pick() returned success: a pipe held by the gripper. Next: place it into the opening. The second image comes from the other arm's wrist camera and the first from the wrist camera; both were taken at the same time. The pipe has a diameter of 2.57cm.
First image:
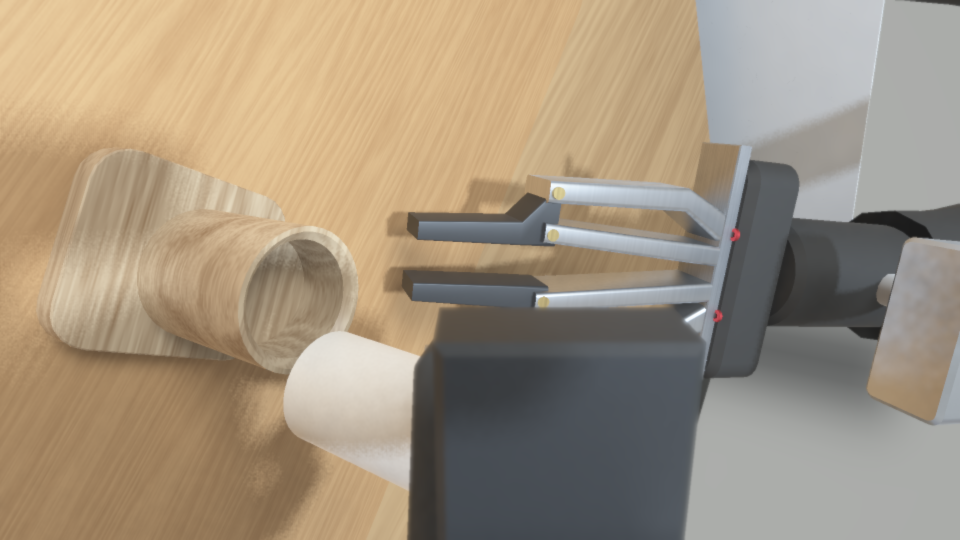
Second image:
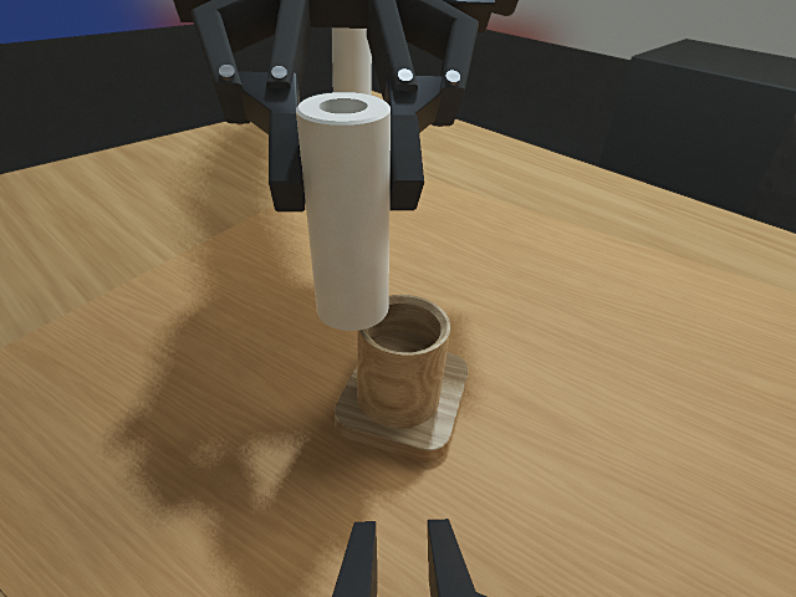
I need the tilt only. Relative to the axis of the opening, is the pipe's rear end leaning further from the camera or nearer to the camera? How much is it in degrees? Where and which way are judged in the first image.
Further, 1°
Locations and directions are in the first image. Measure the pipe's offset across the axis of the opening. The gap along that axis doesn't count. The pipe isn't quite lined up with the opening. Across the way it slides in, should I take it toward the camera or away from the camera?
toward
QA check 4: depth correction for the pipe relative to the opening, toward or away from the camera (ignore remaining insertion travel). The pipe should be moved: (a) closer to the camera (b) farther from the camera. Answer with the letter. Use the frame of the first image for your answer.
a
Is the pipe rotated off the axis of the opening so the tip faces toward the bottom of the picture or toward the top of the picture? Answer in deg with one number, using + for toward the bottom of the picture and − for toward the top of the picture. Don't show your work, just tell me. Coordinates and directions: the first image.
-2
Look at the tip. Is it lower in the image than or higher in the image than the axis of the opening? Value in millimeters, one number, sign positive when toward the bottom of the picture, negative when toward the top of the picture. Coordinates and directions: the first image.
17
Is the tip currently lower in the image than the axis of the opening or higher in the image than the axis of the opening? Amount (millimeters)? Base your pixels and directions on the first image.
Lower, 17 mm
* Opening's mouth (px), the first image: [304, 300]
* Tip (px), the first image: [328, 385]
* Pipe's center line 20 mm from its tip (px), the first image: [394, 412]
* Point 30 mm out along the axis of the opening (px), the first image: [403, 327]
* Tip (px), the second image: [352, 306]
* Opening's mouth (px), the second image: [404, 322]
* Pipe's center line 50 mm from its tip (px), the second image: [346, 176]
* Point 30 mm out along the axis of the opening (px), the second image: [409, 254]
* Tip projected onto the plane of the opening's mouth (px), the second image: [352, 322]
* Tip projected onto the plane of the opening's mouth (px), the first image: [307, 377]
